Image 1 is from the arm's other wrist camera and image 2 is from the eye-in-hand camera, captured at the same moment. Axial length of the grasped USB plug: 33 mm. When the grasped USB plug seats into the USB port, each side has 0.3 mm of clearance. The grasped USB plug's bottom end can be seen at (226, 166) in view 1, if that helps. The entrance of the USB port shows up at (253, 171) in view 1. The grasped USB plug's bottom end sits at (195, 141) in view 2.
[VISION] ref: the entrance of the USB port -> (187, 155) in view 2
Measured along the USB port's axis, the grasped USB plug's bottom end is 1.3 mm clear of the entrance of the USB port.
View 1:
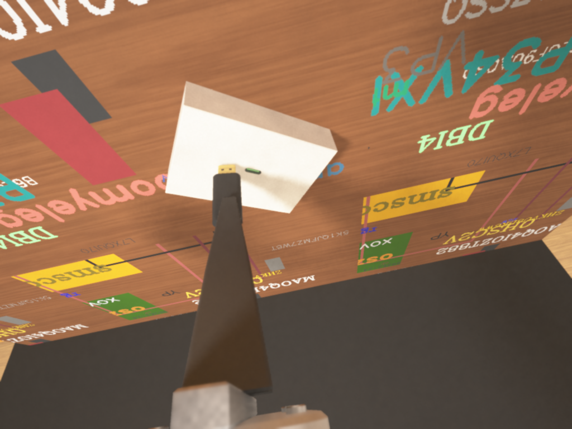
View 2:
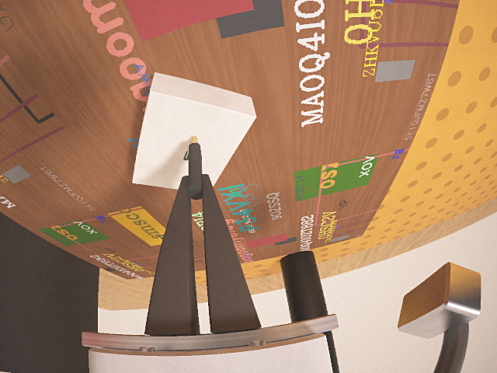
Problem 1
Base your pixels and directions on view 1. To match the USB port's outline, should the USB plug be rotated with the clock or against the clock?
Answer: with
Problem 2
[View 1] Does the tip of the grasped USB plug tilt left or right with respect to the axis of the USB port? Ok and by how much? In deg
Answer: 1° right
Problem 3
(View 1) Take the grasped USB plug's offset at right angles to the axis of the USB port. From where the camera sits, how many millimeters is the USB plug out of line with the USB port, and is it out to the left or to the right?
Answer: 12.7 mm, to the left
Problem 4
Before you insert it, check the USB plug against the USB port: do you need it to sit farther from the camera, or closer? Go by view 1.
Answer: Farther
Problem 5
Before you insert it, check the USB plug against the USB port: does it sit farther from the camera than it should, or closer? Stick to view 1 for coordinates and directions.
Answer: Closer
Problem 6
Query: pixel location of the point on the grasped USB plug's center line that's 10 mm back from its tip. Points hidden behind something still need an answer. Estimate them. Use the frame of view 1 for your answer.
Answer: (227, 181)
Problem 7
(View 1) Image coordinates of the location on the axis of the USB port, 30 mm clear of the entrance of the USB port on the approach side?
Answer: (258, 219)
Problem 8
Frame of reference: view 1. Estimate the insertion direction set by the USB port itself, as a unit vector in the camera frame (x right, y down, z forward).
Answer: [-0.15, -0.81, 0.57]
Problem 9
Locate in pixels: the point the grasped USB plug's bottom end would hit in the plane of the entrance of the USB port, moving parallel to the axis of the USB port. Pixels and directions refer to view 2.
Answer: (195, 139)
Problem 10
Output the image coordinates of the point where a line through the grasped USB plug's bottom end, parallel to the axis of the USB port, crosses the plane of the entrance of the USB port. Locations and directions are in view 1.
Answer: (226, 164)
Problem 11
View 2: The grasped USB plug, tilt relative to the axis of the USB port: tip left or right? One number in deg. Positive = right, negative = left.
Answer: 1
